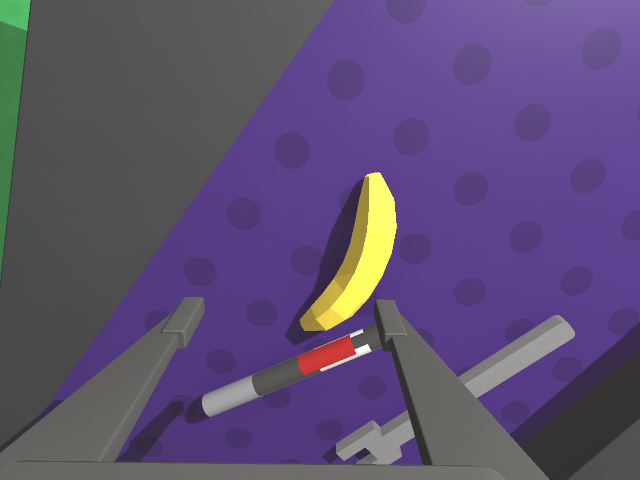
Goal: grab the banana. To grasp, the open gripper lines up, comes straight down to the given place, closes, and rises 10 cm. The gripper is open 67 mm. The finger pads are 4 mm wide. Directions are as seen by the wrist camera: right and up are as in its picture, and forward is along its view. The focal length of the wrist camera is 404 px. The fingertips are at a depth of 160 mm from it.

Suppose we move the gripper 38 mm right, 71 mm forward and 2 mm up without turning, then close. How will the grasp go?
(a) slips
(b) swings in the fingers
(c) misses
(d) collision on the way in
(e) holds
c

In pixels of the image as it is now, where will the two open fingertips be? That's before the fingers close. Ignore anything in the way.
(306, 281) and (423, 283)

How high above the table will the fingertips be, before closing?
32 mm

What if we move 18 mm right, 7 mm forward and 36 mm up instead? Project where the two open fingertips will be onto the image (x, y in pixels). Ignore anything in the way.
(253, 213) and (415, 216)

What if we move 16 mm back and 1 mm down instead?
(191, 316) and (379, 318)
